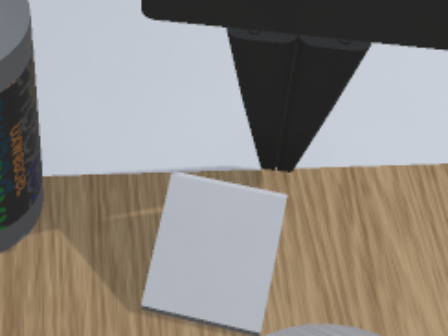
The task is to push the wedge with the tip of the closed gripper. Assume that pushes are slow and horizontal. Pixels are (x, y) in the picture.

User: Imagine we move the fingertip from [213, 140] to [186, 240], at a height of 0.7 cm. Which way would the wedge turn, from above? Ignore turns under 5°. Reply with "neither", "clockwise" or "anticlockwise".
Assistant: anticlockwise

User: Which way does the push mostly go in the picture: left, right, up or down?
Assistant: down
